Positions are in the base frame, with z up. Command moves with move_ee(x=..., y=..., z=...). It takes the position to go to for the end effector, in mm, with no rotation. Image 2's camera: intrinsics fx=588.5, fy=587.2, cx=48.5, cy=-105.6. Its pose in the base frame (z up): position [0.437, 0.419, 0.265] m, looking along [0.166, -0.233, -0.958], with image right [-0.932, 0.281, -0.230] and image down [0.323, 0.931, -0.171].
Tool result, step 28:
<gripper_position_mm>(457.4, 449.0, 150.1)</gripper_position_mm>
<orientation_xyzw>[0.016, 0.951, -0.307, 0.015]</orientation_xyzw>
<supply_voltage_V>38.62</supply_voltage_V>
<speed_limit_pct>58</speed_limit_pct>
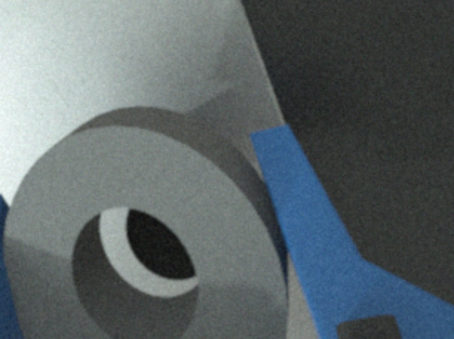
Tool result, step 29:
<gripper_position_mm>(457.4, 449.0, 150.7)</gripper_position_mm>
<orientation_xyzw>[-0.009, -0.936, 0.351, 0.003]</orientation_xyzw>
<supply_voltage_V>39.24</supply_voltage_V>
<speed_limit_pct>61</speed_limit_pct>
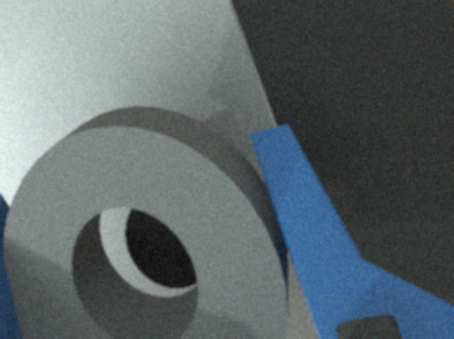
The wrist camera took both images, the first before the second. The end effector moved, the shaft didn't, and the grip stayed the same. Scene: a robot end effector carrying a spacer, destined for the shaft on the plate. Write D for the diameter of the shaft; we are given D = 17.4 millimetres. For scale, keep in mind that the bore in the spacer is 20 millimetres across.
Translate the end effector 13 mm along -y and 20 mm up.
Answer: move_ee(x=457.4, y=436.0, z=170.7)
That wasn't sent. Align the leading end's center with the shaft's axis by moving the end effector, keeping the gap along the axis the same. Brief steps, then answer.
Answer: Now at (457.4, 449.0, 150.7)
Move by (-1.3, 4.2, 0.0)
x: 457.4 - 1.3 = 456.1
y: 449.0 + 4.2 = 453.2
z: 150.7 + 0.0 = 150.7
Final answer: move_ee(x=456.1, y=453.2, z=150.7)
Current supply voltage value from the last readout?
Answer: 39.24 V
